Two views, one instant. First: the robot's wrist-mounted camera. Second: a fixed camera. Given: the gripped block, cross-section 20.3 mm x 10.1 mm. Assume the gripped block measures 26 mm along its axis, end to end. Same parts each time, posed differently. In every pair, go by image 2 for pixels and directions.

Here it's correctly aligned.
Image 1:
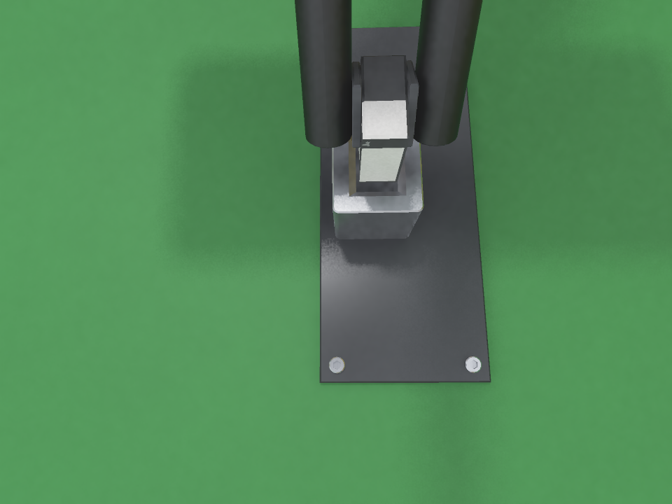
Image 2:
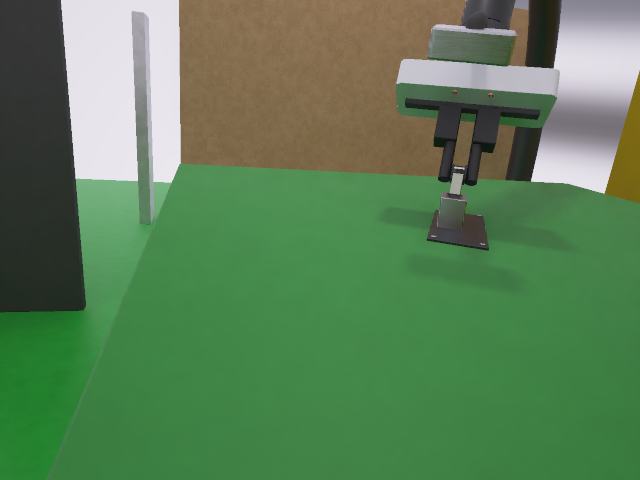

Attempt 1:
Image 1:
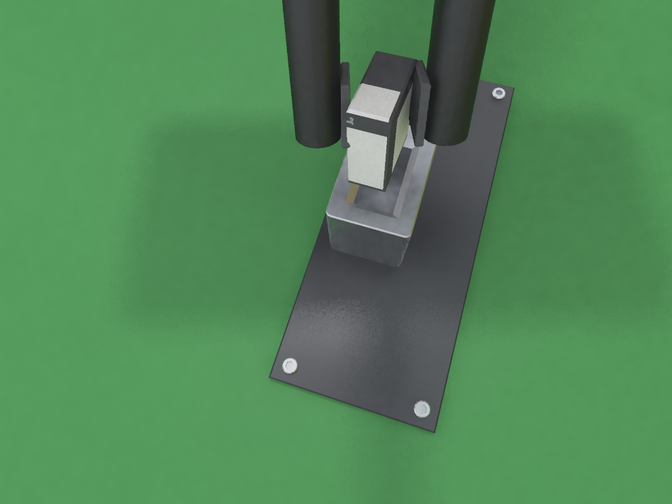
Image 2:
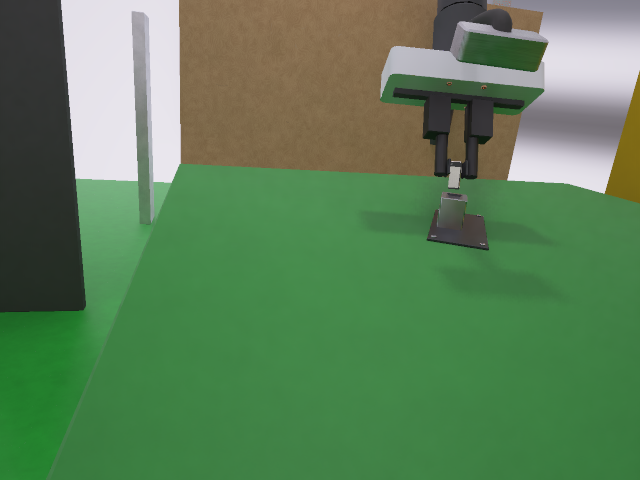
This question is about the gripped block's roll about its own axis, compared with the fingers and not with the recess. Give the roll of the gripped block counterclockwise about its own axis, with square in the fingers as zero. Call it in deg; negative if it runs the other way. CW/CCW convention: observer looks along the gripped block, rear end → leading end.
-21
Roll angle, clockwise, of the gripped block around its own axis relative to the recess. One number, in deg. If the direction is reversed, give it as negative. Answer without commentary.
3
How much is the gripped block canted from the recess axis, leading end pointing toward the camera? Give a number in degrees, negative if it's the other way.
9
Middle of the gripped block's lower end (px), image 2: (453, 189)
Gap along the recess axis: 6.9 mm

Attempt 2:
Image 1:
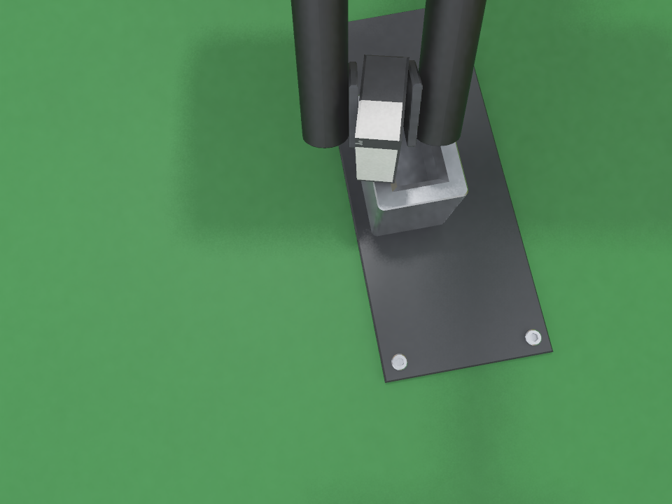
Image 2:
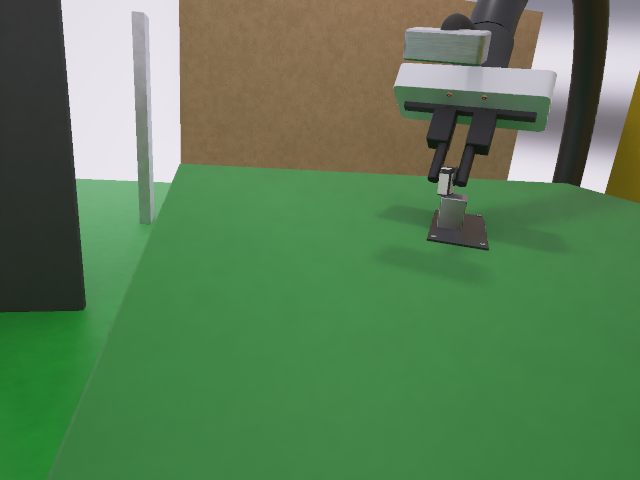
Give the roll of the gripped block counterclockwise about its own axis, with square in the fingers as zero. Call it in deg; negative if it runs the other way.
-7
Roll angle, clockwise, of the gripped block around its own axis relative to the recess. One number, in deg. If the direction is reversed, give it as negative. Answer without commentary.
17
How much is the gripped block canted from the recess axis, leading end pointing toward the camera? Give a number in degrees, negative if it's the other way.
1
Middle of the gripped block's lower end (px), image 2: (445, 194)
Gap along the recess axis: 0.4 mm
